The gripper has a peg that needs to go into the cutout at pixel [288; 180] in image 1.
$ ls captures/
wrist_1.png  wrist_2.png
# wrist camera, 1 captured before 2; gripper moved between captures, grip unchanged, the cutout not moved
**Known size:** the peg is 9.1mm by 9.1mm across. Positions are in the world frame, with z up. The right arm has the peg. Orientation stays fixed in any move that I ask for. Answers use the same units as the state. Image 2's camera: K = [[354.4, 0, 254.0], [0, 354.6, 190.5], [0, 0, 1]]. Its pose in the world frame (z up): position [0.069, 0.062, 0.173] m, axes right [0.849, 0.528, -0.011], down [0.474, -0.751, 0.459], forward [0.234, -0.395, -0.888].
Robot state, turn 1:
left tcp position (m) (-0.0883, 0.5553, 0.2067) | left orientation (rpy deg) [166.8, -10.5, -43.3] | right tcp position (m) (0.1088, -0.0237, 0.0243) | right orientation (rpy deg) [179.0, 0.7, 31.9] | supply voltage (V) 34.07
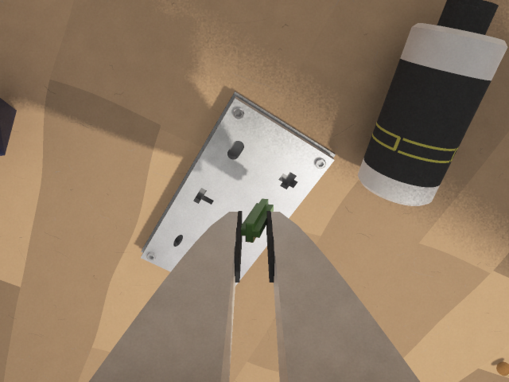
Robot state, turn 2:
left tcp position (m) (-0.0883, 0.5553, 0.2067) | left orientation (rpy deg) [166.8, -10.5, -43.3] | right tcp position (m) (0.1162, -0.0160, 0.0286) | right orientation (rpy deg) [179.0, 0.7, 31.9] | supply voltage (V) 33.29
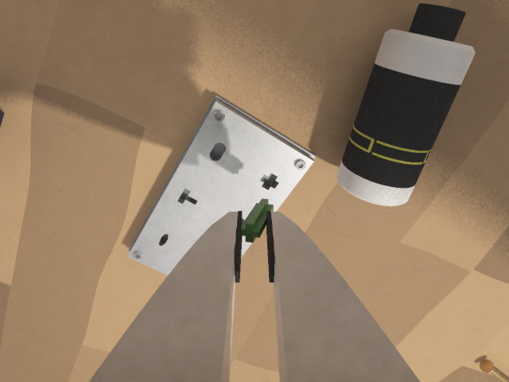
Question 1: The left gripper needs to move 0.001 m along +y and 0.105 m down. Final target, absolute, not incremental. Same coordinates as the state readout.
(-0.0883, 0.5563, 0.1017)
